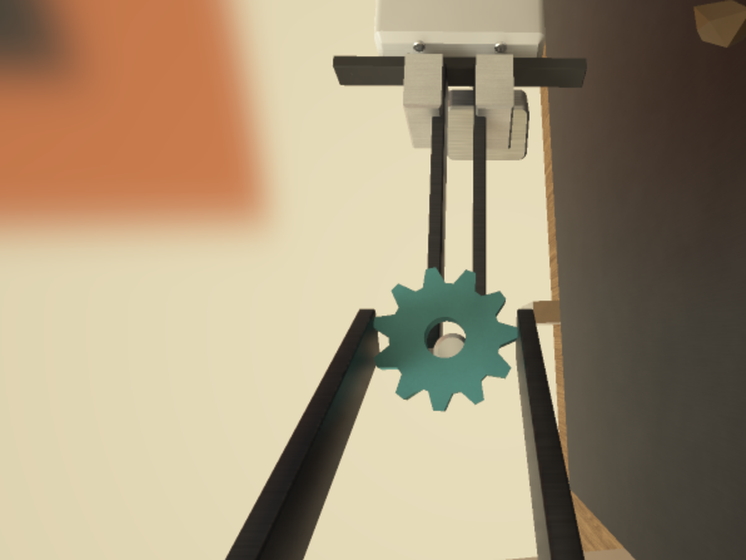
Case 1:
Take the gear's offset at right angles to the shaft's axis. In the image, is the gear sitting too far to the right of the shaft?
No
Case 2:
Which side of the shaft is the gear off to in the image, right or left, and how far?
Left, 1.6 mm
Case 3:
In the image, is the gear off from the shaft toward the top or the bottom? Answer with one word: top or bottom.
top
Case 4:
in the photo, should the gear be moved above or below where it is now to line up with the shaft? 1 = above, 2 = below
2
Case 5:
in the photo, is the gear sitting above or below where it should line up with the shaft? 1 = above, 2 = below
1
